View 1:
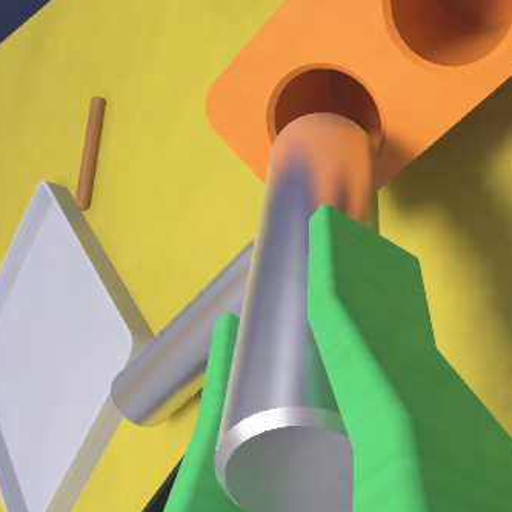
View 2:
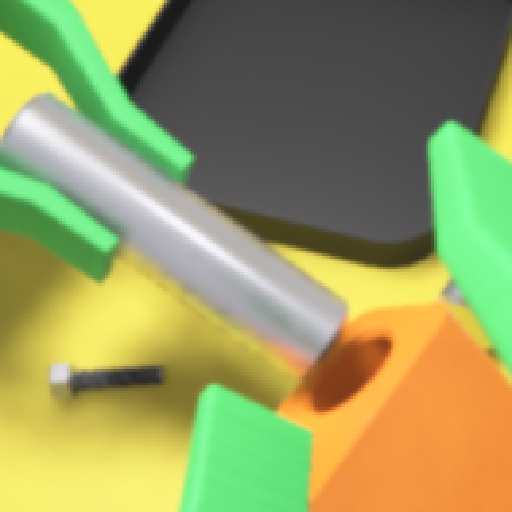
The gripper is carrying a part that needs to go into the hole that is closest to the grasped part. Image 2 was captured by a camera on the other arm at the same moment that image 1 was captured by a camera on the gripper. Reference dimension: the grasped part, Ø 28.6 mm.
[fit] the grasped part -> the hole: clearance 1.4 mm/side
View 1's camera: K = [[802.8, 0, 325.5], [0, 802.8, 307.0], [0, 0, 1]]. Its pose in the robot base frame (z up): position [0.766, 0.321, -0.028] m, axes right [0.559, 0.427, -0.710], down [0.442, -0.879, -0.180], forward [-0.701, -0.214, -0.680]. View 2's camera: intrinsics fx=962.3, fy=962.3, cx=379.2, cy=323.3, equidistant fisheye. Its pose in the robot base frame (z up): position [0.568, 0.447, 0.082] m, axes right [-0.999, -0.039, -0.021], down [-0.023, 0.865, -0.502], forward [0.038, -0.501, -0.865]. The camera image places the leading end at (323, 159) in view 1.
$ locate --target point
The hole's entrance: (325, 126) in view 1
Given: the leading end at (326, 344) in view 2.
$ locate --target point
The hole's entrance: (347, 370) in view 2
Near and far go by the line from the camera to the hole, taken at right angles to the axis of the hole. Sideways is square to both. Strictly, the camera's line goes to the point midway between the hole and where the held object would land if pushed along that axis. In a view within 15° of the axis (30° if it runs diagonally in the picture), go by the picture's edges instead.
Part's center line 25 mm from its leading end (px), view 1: (320, 205)
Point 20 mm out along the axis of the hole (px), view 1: (301, 150)
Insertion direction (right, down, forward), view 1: [0.30, -0.48, 0.82]
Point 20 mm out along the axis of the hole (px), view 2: (303, 323)
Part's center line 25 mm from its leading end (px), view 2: (257, 297)
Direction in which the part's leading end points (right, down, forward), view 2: [0.80, 0.57, 0.18]
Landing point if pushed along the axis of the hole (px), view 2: (343, 362)
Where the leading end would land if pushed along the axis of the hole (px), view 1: (332, 149)

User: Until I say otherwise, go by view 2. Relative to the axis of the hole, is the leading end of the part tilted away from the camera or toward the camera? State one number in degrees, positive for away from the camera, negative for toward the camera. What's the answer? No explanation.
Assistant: -13

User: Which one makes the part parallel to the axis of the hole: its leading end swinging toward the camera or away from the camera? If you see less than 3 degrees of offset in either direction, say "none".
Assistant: Away

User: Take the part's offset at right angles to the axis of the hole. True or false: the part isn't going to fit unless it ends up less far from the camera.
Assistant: True

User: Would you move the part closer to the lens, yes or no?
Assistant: Yes

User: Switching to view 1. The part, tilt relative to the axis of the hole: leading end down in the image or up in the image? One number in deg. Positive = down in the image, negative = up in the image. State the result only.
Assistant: -6

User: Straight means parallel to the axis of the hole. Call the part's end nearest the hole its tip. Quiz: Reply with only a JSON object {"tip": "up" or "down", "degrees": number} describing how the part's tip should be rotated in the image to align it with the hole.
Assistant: {"tip": "down", "degrees": 6}
